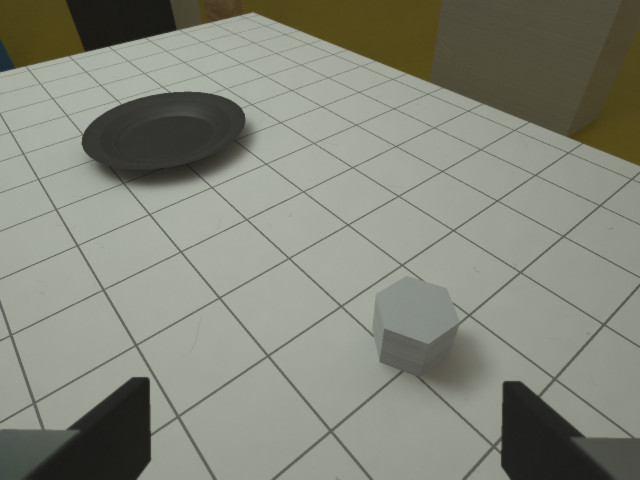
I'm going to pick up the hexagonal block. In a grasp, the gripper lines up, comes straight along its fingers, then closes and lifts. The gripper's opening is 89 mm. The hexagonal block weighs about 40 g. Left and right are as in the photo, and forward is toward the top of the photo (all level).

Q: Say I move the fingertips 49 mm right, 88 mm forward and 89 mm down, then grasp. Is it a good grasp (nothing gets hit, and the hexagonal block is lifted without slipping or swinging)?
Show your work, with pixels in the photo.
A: Open fingertips: (333, 334) and (498, 335)
Their height above the table: 19 mm
Way in: clear.
The fingers overlap it by 20 mm from their tips.
Width at the pads: 40 mm
Once gripped, the pads press on it head-on.
Weight: about 40 g
Center of mass: (412, 325)
The pads can hold that.
Answer: Yes

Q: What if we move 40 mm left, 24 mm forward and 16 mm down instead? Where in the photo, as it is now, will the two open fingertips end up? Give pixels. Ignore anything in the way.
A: (65, 369) and (339, 372)
